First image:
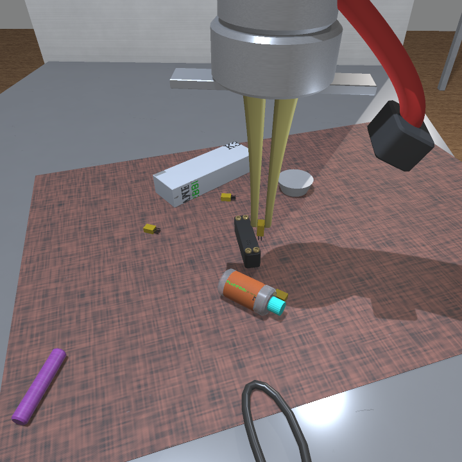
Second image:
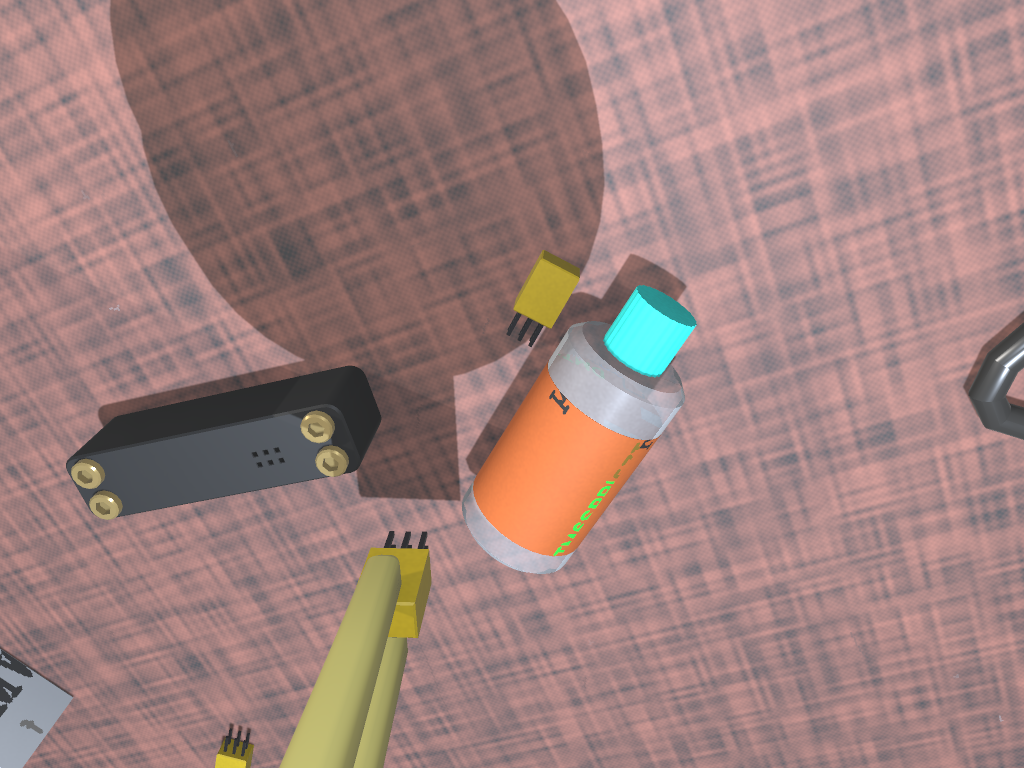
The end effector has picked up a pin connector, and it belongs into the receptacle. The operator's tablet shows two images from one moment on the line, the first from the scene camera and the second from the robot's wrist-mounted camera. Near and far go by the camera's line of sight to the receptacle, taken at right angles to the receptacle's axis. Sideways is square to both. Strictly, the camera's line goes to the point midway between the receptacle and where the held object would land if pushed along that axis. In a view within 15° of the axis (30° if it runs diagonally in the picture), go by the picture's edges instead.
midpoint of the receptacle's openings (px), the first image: (248, 242)
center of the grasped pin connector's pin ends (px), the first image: (259, 238)
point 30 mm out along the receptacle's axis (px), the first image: (249, 219)
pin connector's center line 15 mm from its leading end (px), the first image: (260, 225)
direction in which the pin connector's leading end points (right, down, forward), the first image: [-0.01, 0.75, 0.67]
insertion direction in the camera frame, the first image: [0.02, 0.76, 0.64]
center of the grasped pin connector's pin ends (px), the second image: (409, 540)
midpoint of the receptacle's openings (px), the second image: (268, 457)
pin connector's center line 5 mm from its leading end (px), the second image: (403, 560)
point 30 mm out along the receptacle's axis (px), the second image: (206, 547)
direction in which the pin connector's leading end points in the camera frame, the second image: [0.07, -0.42, 0.90]
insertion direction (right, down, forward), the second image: [0.09, -0.44, 0.89]
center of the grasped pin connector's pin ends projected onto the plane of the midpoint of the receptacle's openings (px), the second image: (450, 416)
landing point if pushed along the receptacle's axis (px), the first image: (258, 269)
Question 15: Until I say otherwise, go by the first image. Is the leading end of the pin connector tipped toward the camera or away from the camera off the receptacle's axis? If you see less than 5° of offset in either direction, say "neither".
neither
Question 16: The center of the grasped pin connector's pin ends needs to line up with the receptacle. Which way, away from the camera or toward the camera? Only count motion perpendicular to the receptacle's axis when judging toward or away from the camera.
away
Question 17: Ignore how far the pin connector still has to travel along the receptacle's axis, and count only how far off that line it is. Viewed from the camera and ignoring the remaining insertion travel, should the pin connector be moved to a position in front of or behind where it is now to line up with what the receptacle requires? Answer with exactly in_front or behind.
behind
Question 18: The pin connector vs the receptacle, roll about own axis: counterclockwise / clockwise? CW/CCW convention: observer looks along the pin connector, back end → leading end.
clockwise
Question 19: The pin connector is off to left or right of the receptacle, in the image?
Right
